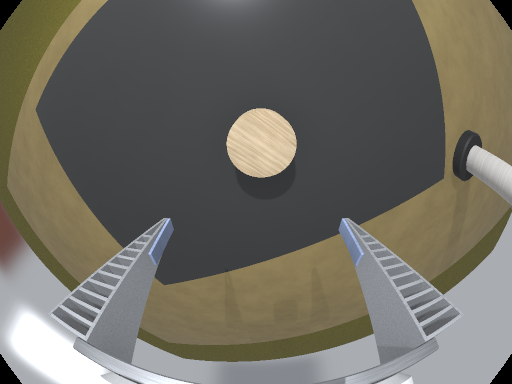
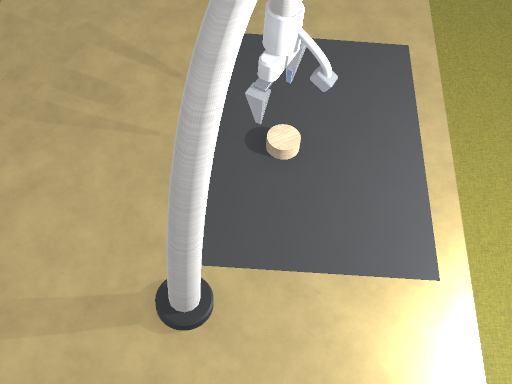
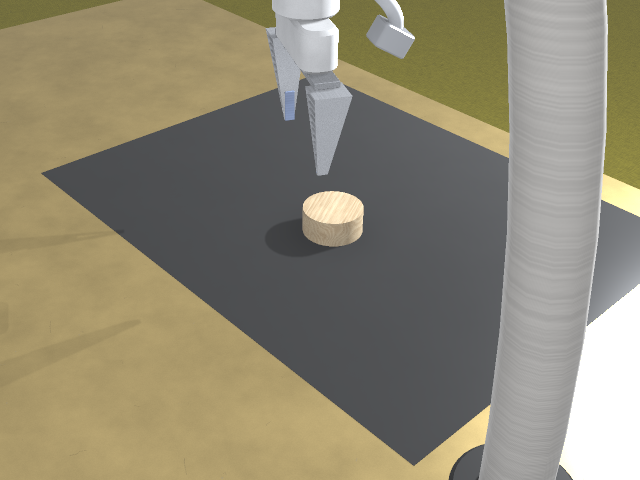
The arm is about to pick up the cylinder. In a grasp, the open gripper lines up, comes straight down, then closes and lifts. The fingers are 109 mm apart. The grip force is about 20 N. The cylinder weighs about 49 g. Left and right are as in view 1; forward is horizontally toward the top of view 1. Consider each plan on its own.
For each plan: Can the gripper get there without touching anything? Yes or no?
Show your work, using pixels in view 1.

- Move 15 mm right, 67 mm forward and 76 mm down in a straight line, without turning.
Path of the gripper's tip: (256, 226) to (273, 103)
Height above the table: 100 mm to 24 mm
Nothing is in the way.
Answer: Yes

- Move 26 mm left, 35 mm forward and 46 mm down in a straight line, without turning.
Path of the gripper's tip: (256, 226) to (221, 147)
Height above the table: 100 mm to 54 mm
Nothing is in the way.
Answer: Yes
